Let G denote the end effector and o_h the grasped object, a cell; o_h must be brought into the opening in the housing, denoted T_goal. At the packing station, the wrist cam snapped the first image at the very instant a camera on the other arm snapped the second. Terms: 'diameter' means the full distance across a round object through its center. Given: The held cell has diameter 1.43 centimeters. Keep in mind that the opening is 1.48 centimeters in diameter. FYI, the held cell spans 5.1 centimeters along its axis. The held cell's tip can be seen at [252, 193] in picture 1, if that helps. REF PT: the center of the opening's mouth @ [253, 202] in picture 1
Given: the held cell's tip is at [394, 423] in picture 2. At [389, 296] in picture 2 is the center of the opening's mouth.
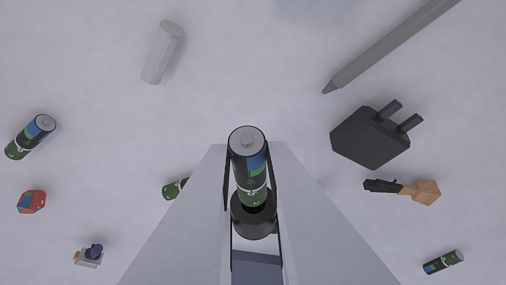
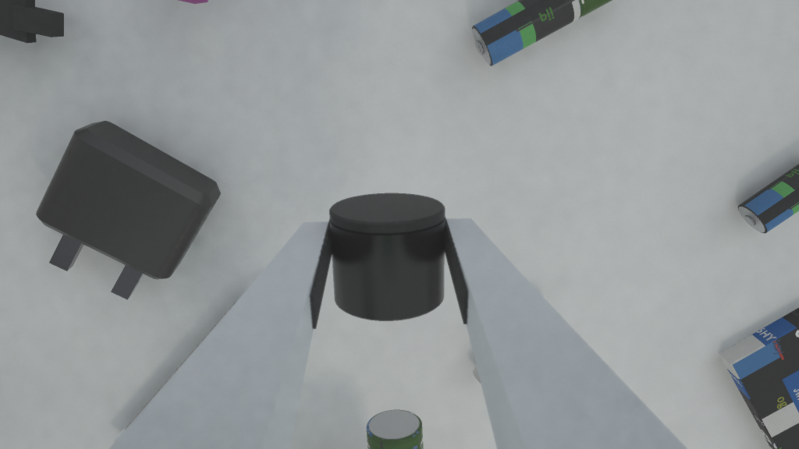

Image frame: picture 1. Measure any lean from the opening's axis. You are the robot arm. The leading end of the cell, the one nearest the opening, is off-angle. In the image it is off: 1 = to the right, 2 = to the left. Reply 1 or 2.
1
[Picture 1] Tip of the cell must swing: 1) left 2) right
1
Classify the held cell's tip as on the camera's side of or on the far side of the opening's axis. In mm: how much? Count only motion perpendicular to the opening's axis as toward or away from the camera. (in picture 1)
10.7 mm to the camera's side
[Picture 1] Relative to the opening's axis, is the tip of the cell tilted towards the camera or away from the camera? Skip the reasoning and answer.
away
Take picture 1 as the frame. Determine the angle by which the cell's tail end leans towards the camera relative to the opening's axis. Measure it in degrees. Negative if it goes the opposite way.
6
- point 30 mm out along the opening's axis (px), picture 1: [252, 175]
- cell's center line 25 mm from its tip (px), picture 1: [250, 171]
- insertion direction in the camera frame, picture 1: [0.01, 0.61, 0.79]
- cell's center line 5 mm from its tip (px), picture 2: [395, 441]
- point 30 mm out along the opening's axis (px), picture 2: [391, 396]
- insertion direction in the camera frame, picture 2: [-0.01, -0.96, -0.30]
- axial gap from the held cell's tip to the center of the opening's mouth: 30.6 mm
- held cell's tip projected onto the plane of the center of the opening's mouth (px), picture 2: [391, 315]
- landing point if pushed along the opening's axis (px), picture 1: [253, 219]
